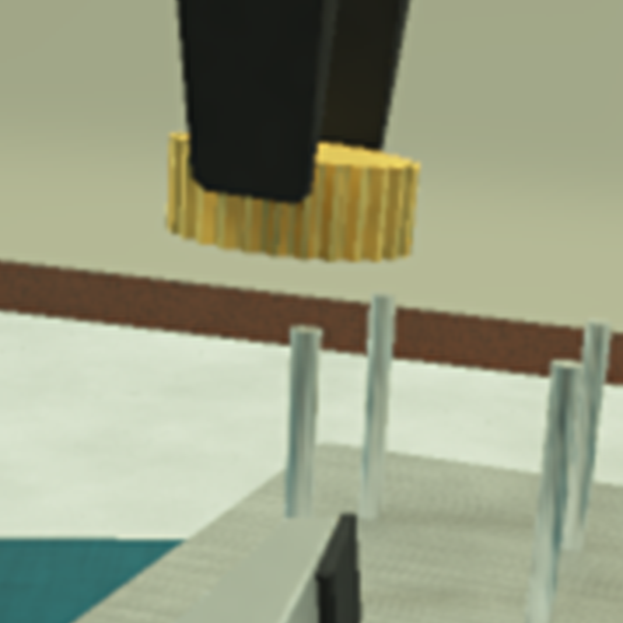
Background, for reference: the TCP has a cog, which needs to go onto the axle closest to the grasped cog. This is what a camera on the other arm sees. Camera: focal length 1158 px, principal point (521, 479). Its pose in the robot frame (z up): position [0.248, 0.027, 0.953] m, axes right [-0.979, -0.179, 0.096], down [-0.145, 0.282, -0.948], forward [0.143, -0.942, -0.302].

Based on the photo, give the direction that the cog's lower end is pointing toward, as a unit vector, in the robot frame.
[0.04, -0.02, -1.00]
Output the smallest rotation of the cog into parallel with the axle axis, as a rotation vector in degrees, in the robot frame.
[1, 2, 0]
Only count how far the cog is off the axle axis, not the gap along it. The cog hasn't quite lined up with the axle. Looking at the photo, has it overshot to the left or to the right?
It has overshot to the left.
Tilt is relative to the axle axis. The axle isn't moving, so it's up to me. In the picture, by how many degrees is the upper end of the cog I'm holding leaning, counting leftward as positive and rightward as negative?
-2°
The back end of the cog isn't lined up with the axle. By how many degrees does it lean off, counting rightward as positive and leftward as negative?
+2°
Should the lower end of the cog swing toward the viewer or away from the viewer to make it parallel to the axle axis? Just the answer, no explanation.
Toward
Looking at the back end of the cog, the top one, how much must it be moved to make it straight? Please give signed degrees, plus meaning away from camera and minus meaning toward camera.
+2°
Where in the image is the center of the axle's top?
(306, 329)
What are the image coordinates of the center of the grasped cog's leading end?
(291, 238)
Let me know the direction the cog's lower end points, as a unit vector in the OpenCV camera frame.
[-0.13, 0.94, 0.33]
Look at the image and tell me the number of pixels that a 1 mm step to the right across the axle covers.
6.1
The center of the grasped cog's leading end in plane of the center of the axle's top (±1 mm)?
No
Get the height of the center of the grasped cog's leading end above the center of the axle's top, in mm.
14.8 mm
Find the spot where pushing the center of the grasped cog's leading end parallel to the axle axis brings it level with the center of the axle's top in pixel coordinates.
(288, 327)
